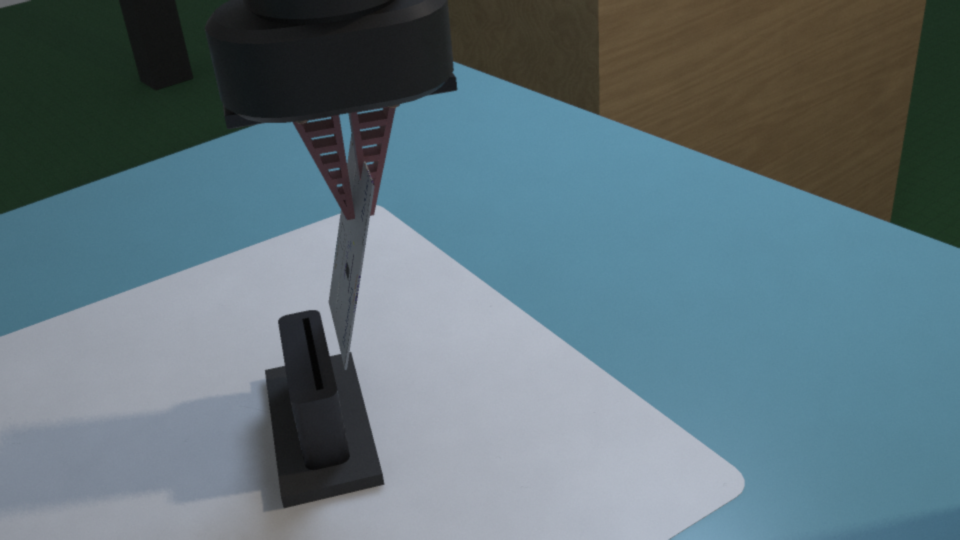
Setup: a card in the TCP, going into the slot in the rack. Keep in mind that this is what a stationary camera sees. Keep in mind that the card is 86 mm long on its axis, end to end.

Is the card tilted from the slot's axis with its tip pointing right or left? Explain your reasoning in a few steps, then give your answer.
Tip at (337, 334)
50 mm back along its center line: (351, 234)
If it were straight, that would be at (319, 237)
The difference has a component of 31.9 px right
At about 2.41 px/mm, that's 31.9 / 2.41 = 13.2 mm
Its upper end leans asin(13.2 / 50) = 15° that way, so its tip points left
So: Left
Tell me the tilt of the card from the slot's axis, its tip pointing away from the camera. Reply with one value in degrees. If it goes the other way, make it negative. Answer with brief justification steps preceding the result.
If it were straight, the card would be seen about 56° from end-on
It's seen about 57° from end-on
Its upper end leans 57 - 56 = 1° away from the camera, so its tip points toward the camera
So: -1
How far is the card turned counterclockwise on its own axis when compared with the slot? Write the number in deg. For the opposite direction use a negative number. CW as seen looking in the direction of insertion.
0
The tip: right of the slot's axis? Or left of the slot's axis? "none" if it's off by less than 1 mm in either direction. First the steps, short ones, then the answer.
Tip at (337, 334), slot at (312, 352)
Gap along the axis ≈ 7.2 mm
Pushed straight in, it lands at (339, 347)
Its miss has a component of 27.5 px right
Scale that way ≈ 2.27 px/mm
Offset = 27.5 / 2.27 = 12.1 mm
So: Right
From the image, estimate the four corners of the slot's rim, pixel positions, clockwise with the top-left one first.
(302, 318), (309, 317), (323, 389), (316, 390)
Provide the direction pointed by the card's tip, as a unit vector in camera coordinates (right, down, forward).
[-0.18, 0.87, 0.46]
